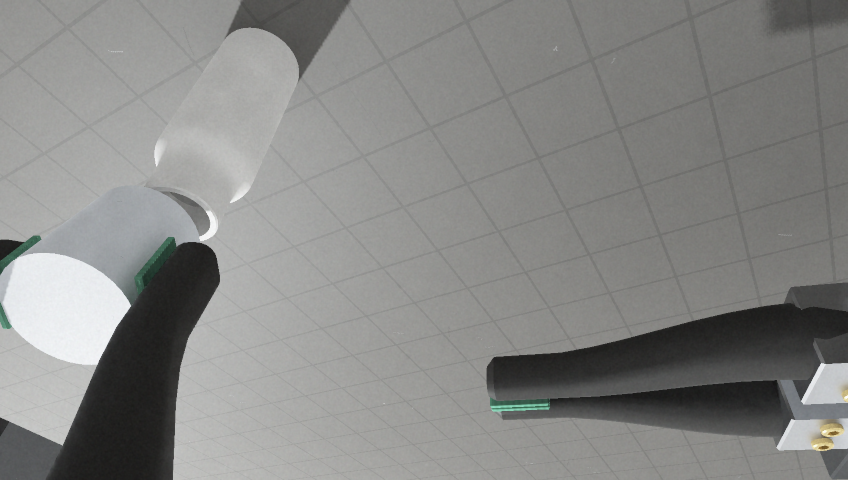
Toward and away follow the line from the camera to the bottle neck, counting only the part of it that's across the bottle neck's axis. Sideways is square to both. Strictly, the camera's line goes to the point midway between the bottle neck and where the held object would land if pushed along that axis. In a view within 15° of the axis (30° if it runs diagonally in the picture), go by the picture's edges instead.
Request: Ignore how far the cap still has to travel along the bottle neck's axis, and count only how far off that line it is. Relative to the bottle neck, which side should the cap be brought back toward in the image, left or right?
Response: Right
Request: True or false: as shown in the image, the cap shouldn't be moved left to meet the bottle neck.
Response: True
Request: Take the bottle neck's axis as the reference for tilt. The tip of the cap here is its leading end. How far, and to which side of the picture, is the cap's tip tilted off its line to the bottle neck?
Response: 9.3° to the right
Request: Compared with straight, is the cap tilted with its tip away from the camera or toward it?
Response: It's tilted with its tip away from the camera.
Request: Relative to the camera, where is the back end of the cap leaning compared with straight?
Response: Toward the camera
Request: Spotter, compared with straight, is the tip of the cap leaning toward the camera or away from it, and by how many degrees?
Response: Away from the camera, 15.9°
